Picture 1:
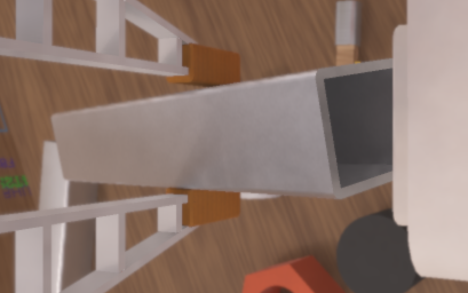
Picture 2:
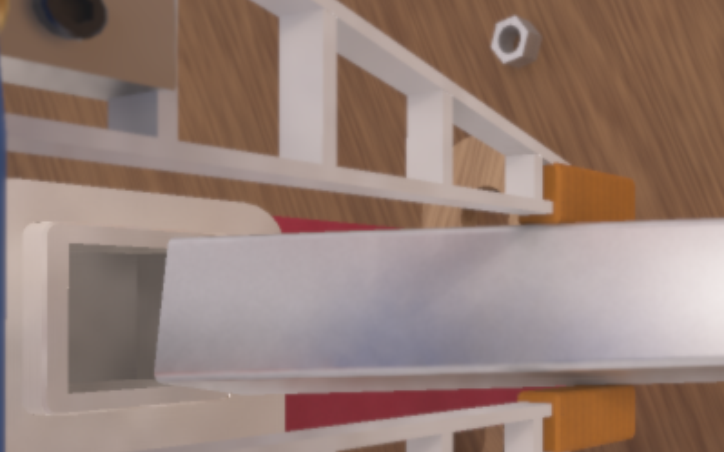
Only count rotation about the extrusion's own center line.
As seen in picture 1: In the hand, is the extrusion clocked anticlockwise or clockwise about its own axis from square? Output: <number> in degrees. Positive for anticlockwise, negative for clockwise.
+10
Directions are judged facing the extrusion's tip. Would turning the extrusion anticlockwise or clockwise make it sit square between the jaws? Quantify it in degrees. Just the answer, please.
Clockwise, 10°
